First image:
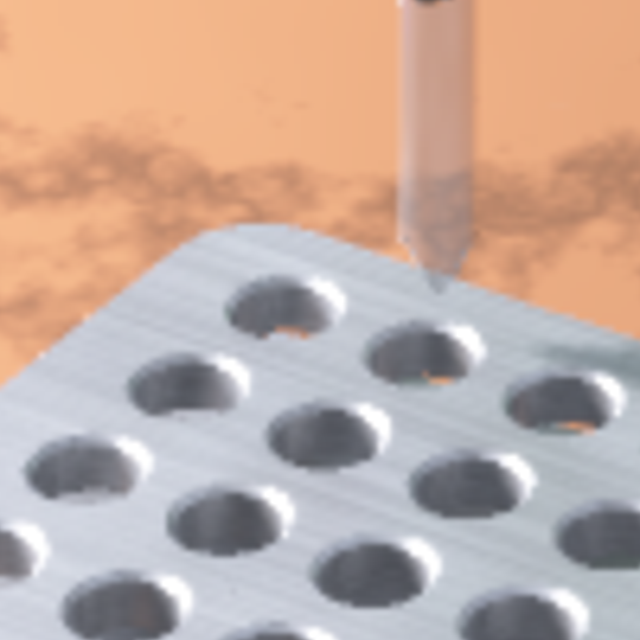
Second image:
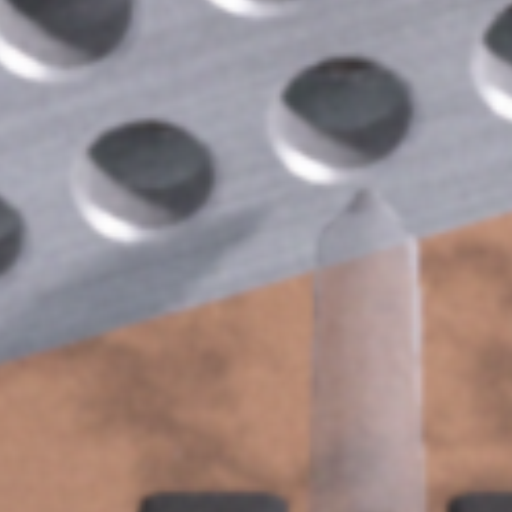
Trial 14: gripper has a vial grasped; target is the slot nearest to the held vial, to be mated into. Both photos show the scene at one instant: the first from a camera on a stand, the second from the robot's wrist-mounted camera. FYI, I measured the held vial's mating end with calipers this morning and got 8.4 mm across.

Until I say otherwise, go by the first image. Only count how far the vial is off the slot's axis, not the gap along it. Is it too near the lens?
No
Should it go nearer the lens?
Yes
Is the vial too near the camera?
No
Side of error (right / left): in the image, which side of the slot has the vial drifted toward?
Right
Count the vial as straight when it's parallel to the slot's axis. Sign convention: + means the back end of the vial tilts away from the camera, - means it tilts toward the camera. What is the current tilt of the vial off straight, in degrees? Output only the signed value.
-3
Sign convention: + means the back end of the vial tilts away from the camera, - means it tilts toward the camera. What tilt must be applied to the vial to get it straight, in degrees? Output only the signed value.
+3
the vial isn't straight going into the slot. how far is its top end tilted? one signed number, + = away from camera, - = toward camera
-3°
